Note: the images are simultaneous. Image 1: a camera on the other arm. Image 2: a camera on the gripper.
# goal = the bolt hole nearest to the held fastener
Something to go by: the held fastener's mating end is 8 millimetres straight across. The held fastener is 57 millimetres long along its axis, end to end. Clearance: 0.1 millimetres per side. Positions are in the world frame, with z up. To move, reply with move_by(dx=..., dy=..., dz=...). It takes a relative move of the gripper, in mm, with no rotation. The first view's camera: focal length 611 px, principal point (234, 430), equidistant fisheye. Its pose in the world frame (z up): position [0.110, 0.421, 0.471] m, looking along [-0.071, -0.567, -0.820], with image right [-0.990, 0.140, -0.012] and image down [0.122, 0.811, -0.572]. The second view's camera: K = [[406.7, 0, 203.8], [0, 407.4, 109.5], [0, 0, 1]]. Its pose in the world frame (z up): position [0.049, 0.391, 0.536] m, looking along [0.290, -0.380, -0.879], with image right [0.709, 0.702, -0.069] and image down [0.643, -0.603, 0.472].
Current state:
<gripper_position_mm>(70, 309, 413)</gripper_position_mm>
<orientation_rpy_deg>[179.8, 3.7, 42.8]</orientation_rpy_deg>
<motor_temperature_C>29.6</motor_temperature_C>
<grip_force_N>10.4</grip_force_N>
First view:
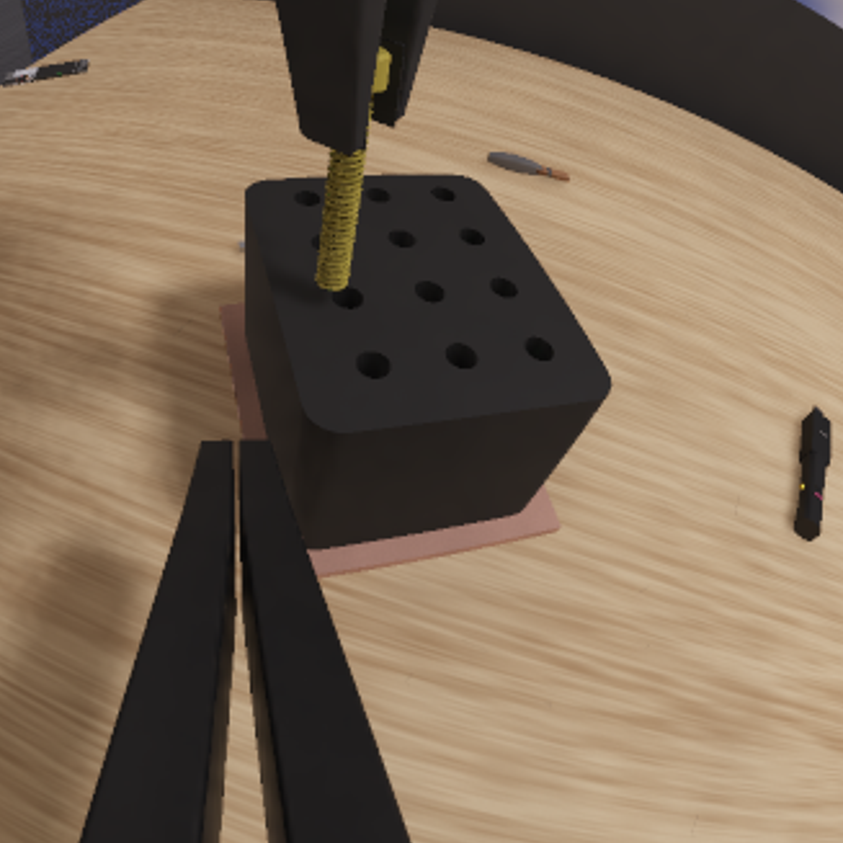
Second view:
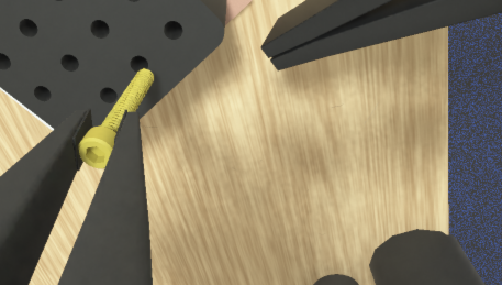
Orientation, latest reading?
[179.8, 3.7, 42.8]

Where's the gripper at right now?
(70, 309, 413)

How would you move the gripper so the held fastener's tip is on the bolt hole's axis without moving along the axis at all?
move_by(dx=-5, dy=-1, dz=0)
